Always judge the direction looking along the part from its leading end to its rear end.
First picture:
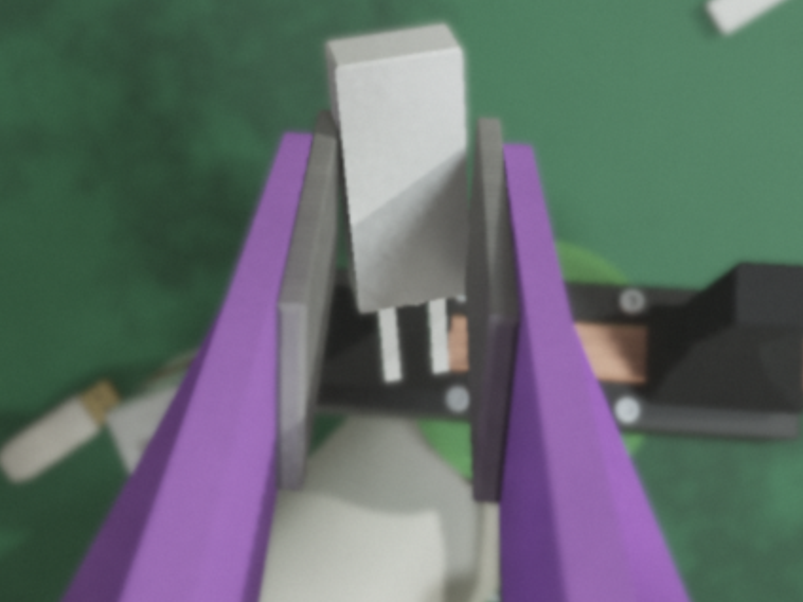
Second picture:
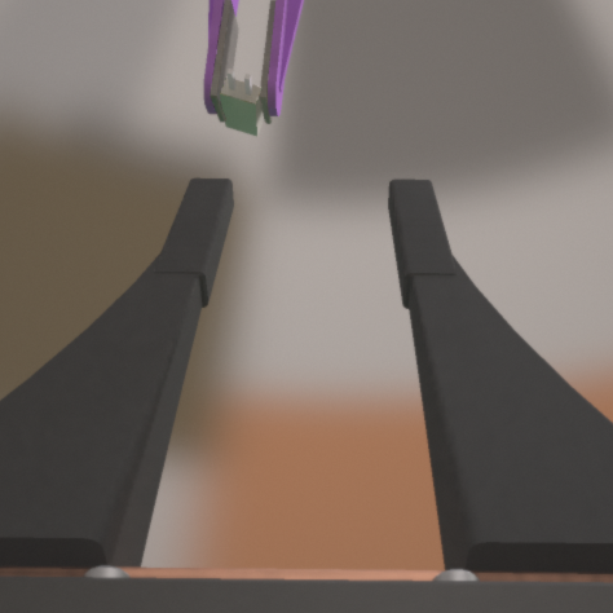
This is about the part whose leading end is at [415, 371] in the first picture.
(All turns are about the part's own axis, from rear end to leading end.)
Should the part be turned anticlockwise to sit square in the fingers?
Yes
